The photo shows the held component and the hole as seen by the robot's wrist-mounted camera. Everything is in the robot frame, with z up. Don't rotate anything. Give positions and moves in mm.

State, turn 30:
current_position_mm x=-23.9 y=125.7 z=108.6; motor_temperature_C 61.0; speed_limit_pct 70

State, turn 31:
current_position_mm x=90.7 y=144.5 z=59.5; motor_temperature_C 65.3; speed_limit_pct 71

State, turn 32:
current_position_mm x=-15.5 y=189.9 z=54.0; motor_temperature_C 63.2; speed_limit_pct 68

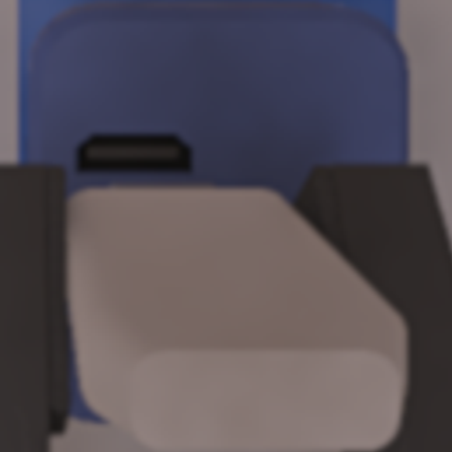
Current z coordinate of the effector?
54.0

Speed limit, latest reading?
68%
